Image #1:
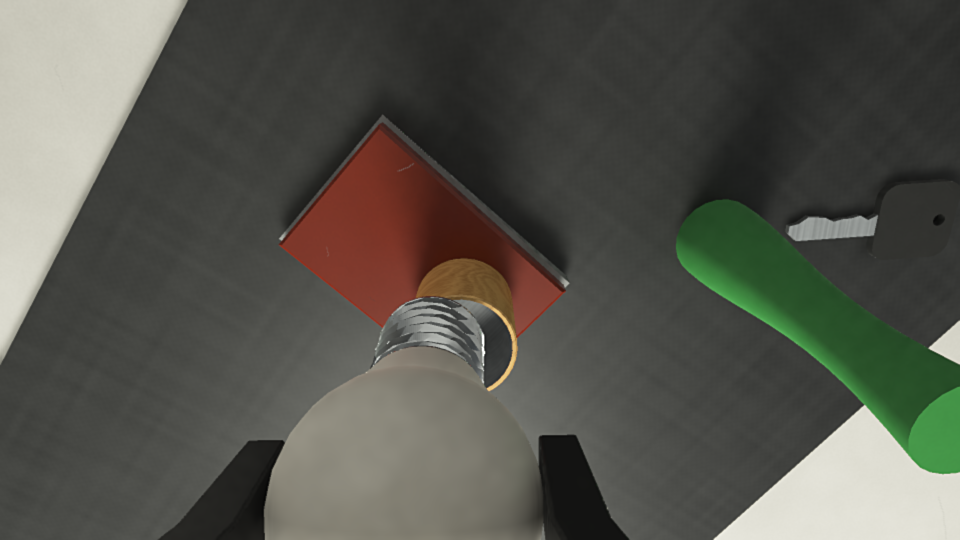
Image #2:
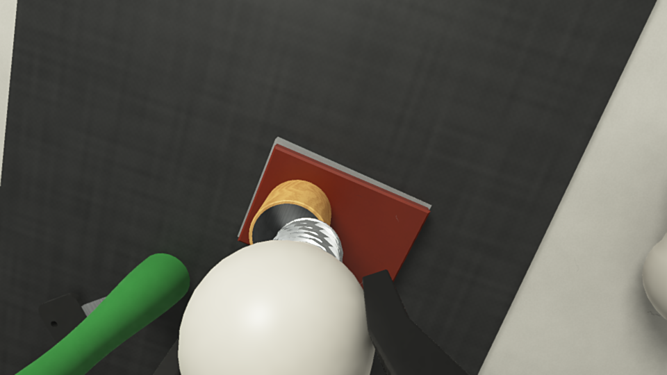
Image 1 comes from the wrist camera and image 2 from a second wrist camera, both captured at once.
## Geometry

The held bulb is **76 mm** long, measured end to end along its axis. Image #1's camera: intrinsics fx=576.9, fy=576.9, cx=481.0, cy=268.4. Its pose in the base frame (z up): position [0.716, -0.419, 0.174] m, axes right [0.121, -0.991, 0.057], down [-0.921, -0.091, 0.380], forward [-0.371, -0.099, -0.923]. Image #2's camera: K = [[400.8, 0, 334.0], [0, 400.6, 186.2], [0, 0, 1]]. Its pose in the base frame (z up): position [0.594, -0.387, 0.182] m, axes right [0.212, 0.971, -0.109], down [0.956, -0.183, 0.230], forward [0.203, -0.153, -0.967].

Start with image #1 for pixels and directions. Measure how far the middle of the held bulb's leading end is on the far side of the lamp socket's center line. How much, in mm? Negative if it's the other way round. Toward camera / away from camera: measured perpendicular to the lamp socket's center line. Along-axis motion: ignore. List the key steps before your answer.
Image #1: leading end at [433, 339], lamp socket at [460, 348]
Image #2: leading end at [308, 249], lamp socket at [288, 238]
Let g be the gap along the axis, d the offset away from image #1's camera, and s the offset to the right in image #1
s ≈ -7.2 mm
In image #1 it looks -1.6 mm out along the axis: 0.45 g + 0.89 d + 0.05 s = -1.6
In image #2 it looks 1.5 mm out along the axis: 0.41 g - 0.78 d + 0.47 s = 1.5
Solving: g = 4.7 mm, d = -3.8 mm
=> -3.8
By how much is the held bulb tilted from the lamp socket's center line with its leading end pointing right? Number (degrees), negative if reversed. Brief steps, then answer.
Leading end at [433, 339]
50 mm back along its center line: [411, 483]
If it were straight, that would be at [407, 470]
The difference has a component of 5.1 px right
At about 5.89 px/mm, that's 5.1 / 5.89 = 0.9 mm
Its back end leans asin(0.9 / 50) = 1° that way, so its leading end points left
=> -1
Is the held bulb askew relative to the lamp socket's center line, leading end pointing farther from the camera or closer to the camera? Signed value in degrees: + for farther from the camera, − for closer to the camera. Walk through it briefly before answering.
If it were straight, the held bulb would be seen about 26° from end-on
It's seen about 29° from end-on
Its back end leans 29 - 26 = 3° farther from the camera, so its leading end points closer to the camera
=> -3
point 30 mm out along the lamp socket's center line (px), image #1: [454, 412]
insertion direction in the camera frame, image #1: [0.01, -0.33, 0.95]
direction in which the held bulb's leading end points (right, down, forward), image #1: [0.00, -0.38, 0.93]
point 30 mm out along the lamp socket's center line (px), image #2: [274, 276]
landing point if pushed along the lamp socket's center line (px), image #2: [309, 244]
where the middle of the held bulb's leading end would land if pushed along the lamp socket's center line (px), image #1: [434, 331]
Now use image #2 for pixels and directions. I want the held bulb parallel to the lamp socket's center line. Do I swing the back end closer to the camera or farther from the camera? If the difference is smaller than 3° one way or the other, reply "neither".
neither
